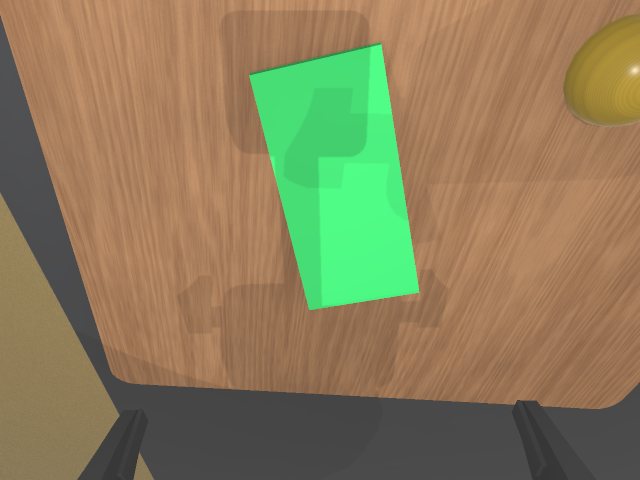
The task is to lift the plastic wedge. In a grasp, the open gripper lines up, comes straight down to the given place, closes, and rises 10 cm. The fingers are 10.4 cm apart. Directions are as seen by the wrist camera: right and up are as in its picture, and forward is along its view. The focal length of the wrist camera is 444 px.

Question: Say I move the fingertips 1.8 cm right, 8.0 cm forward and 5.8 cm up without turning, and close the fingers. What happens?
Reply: It slips out of the fingers as they lift.

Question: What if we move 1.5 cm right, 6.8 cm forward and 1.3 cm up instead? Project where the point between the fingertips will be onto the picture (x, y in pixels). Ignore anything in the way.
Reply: (361, 319)

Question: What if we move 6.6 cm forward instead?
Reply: (325, 351)

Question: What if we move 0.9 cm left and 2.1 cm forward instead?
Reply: (299, 385)

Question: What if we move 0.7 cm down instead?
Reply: (329, 433)

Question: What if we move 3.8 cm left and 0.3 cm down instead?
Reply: (195, 418)

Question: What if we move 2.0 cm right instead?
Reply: (401, 410)

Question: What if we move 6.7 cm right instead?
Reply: (564, 410)
